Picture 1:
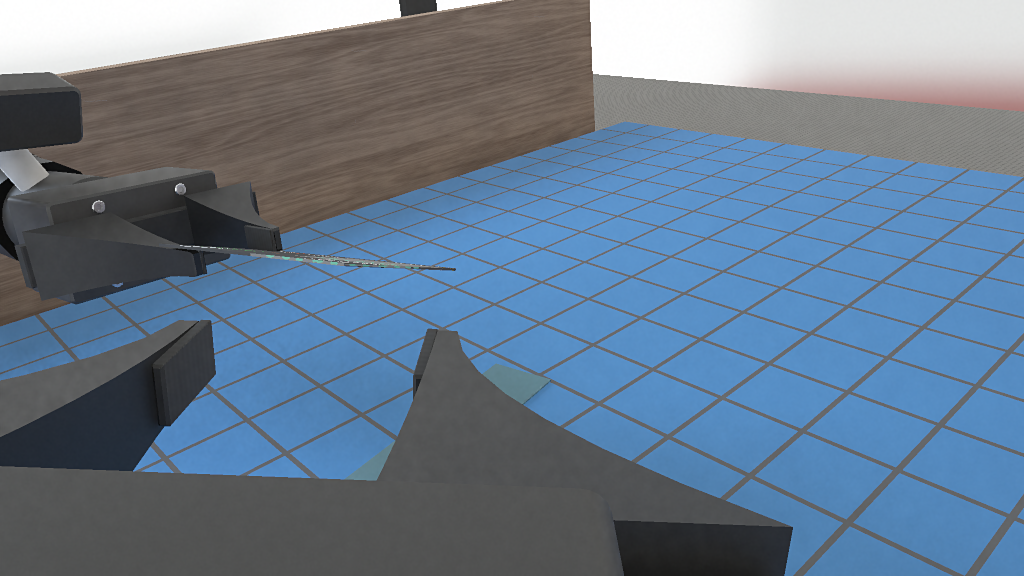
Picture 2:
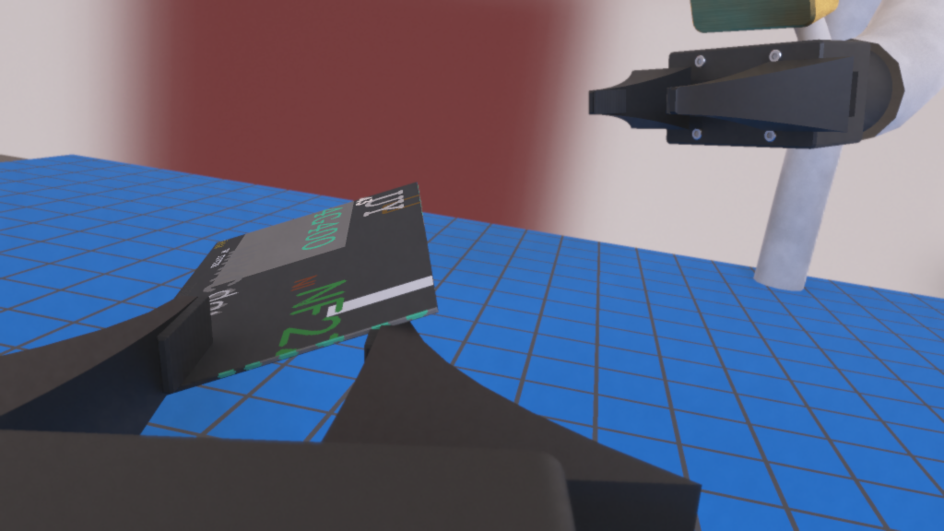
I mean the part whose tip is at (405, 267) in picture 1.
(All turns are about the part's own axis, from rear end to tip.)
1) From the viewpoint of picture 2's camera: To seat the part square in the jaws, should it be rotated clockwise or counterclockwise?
Clockwise
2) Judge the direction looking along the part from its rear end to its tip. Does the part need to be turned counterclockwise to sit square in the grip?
No
